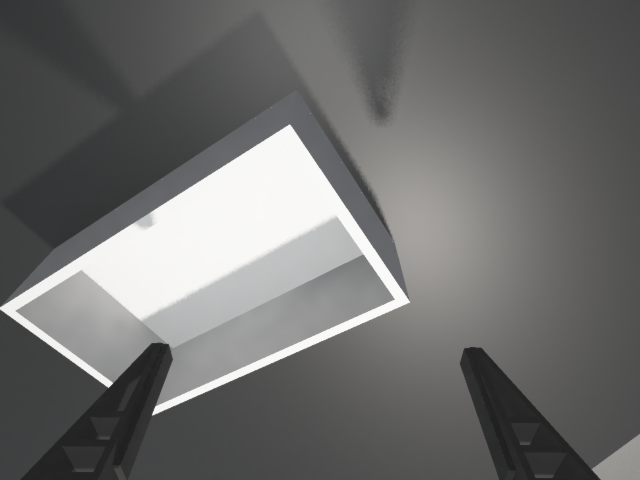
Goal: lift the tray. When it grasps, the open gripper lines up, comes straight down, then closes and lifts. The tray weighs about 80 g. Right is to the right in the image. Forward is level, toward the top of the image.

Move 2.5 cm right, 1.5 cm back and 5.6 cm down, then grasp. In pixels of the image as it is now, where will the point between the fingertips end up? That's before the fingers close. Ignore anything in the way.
(378, 273)

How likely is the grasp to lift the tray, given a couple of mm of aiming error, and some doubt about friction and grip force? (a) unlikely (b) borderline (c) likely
c

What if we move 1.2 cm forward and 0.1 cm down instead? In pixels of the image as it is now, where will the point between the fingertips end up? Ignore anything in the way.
(316, 318)

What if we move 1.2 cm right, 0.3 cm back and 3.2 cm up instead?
(370, 474)

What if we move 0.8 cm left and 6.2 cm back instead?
(295, 470)

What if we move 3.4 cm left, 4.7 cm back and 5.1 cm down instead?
(241, 337)

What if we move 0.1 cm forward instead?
(316, 350)

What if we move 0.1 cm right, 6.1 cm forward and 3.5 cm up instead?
(317, 240)
